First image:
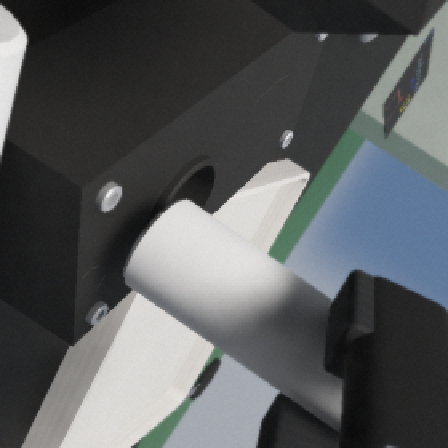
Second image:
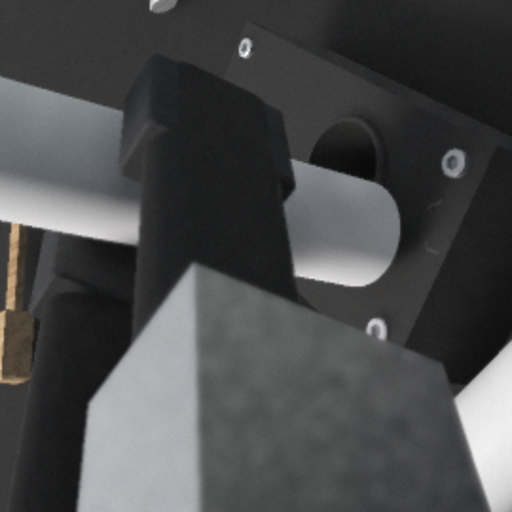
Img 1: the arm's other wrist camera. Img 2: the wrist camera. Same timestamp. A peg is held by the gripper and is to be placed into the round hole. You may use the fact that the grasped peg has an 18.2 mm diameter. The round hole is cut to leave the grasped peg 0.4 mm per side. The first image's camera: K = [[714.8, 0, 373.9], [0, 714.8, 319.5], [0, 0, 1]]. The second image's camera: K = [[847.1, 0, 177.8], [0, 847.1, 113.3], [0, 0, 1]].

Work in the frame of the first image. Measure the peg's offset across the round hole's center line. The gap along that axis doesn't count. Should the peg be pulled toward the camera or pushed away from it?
pushed

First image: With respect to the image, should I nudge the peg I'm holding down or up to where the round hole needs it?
up

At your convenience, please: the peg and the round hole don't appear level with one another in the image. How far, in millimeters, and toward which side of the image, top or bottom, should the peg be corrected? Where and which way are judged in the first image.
Toward the top, 8.1 mm

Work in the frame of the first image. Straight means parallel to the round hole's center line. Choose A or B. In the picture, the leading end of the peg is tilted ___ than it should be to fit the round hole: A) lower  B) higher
B
